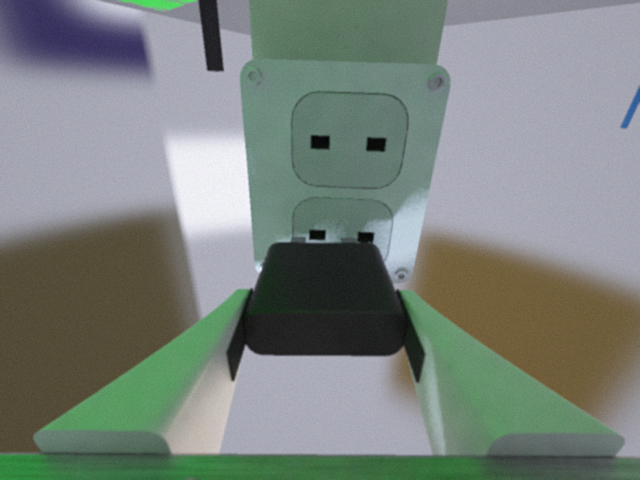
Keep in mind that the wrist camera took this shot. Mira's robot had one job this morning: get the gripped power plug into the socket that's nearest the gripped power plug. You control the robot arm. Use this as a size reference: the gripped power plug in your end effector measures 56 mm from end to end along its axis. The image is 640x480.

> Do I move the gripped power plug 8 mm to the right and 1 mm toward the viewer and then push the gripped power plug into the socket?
Not yet. Tilt the gripped power plug's tail end 2° to the left, pivoting on its tip. Then make that move, and guide it straight in.
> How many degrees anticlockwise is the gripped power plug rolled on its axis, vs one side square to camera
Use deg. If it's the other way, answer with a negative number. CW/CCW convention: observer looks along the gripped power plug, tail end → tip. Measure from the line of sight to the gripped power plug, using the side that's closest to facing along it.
-1
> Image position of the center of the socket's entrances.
(341, 236)
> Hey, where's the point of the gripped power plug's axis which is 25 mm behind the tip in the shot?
(323, 271)
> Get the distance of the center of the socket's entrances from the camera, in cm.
12.9 cm
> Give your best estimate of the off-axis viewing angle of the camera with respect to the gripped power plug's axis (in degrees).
27
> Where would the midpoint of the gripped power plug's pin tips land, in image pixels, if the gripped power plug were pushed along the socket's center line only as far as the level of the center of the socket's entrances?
(323, 237)
